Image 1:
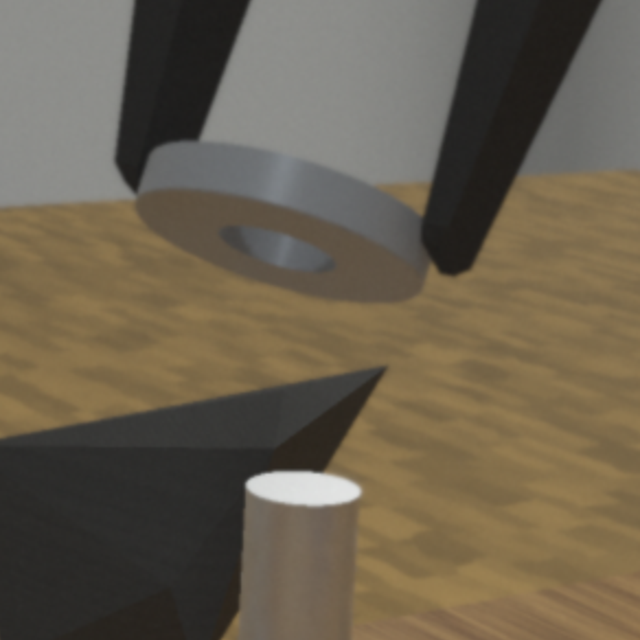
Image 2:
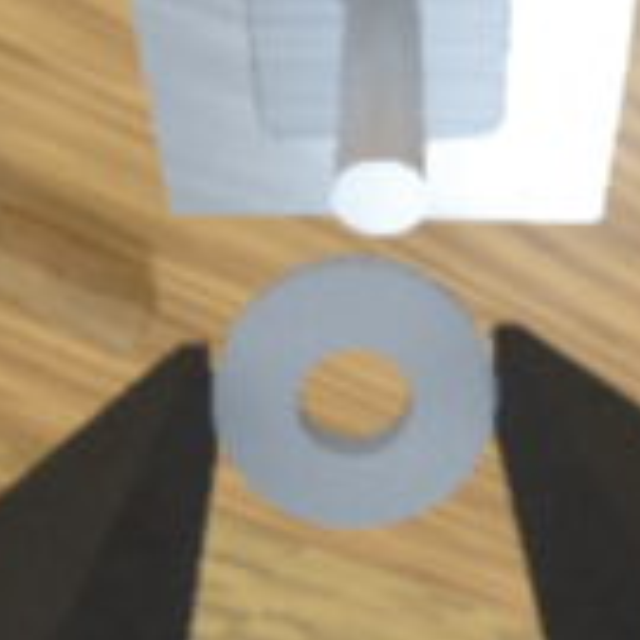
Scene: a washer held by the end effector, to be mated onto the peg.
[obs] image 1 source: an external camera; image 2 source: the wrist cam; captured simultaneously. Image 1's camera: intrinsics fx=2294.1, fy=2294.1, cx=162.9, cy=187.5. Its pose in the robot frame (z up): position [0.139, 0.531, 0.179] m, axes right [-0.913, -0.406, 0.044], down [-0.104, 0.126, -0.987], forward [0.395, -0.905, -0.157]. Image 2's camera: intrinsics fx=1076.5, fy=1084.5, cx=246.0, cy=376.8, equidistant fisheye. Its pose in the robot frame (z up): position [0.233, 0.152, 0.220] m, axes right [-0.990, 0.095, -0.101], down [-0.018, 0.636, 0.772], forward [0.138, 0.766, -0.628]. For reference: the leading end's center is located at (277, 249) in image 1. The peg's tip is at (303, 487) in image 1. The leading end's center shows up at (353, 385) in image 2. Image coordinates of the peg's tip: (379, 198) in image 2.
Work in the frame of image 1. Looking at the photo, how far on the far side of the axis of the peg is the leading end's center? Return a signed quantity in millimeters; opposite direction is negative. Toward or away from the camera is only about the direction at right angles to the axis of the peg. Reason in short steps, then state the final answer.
Image 1: leading end at (277, 249), peg at (303, 487)
Image 2: leading end at (353, 385), peg at (379, 198)
Let g be the gap along the axis, d the offset away from image 1's camera, and s the offset to the right in image 1
s ≈ -4.9 mm
In image 1 it looks 29.2 mm out along the axis: 0.96 g + 0.28 d = 29.2
In image 2 it looks 25.4 mm out along the axis: 0.66 g - 0.7 d - 0.28 s = 25.4
Solving: g = 31.7 mm, d = -4.4 mm
=> -4.4

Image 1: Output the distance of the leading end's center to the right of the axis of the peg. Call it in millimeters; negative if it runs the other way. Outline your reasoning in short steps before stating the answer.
Leading end at (277, 249), peg at (303, 487)
Gap along the axis ≈ 31.8 mm
Pushed straight on, it lands at (264, 495)
Its miss has a component of 38.8 px left
Scale that way ≈ 7.84 px/mm
Offset = 38.8 / 7.84 = 4.9 mm
=> -4.9

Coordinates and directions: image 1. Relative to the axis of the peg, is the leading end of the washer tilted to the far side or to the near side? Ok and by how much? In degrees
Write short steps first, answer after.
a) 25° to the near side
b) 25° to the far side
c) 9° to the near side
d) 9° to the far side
If it were straight, the washer would be seen about 80° from end-on
It's seen about 105° from end-on
Its back end leans 105 - 80 = 25° to the far side, so its leading end points to the near side
=> a

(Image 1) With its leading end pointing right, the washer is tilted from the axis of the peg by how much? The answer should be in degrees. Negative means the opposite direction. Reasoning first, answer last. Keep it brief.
Leading end at (277, 249)
10 mm back along its center line: (299, 175)
If it were straight, that would be at (281, 170)
The difference has a component of 18.0 px right
At about 8.02 px/mm, that's 18.0 / 8.02 = 2.2 mm
Its back end leans asin(2.2 / 10) = 13° that way, so its leading end points left
=> -13
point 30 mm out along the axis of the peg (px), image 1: (316, 259)
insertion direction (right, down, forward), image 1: [-0.04, 0.99, 0.16]
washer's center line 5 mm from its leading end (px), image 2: (354, 399)
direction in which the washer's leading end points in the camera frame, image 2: [0.07, -0.37, 0.92]
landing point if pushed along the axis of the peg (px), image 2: (360, 227)
